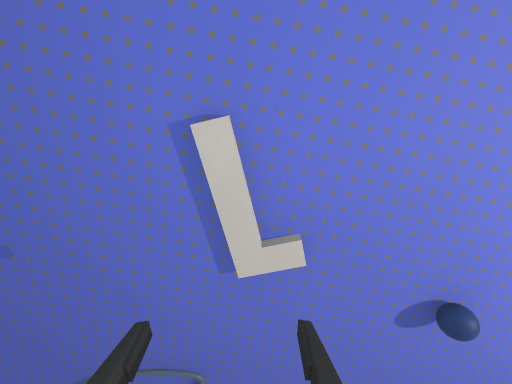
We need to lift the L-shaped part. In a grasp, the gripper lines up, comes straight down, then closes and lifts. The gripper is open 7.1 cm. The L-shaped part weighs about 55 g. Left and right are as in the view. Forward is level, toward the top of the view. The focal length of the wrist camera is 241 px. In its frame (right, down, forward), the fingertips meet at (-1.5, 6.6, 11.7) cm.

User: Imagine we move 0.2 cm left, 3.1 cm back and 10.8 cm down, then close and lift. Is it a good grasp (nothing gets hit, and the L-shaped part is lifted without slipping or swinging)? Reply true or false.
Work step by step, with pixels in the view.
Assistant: Open fingertips: (200, 249) and (274, 249)
Their height above the table: 0.5 cm
Way in: a finger hits the L-shaped part at (277, 257).
Answer: false

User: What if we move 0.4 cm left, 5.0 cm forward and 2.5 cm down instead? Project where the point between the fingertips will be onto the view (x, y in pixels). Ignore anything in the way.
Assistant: (217, 212)

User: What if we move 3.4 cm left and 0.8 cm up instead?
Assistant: (147, 342)

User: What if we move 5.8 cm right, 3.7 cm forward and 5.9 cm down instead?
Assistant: (320, 207)
